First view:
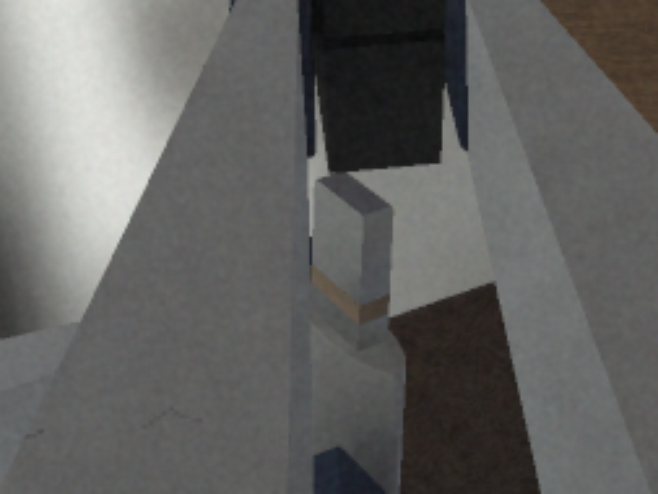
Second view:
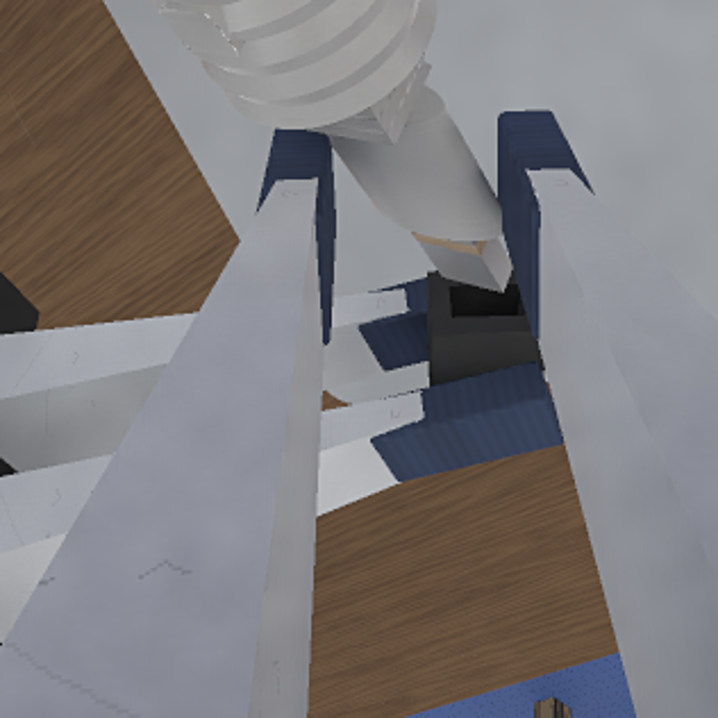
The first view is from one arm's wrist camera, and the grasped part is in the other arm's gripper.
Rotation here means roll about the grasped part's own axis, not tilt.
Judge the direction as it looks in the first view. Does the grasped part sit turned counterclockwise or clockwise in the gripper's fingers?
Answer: counterclockwise

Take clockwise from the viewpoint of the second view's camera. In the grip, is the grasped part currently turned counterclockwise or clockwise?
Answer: clockwise

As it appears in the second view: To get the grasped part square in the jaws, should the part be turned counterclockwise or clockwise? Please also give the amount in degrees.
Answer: 27° counterclockwise

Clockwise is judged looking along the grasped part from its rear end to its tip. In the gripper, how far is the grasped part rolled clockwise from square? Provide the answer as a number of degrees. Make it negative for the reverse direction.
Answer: 27
